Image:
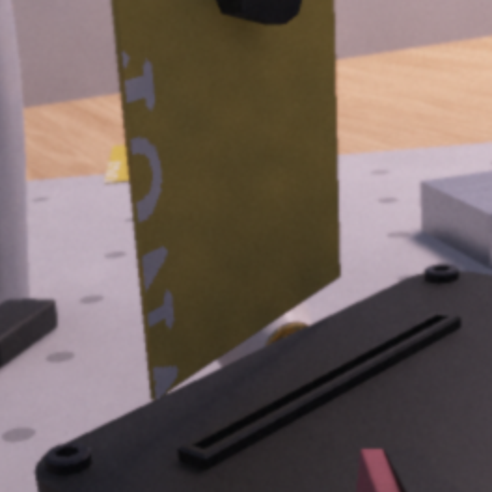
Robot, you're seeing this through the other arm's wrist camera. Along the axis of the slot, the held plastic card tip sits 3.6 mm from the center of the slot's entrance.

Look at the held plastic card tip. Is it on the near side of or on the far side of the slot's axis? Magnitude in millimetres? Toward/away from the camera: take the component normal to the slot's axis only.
far side, 10 mm
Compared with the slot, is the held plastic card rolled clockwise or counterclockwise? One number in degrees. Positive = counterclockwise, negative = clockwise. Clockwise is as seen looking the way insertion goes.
11
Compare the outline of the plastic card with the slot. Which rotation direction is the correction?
Clockwise
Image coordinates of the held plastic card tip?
[257, 331]
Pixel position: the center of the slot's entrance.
[333, 374]
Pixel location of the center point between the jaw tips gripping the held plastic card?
[240, 20]
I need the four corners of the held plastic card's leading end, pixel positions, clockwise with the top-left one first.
[156, 396], [332, 279], [337, 280], [162, 397]
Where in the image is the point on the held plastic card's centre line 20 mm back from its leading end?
[249, 199]
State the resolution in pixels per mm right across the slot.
7.2
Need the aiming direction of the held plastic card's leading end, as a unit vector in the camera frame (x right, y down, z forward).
[0.09, 0.91, 0.40]
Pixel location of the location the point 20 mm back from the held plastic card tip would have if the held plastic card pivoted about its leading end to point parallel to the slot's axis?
[247, 198]
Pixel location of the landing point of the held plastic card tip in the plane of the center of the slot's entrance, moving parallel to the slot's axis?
[258, 354]
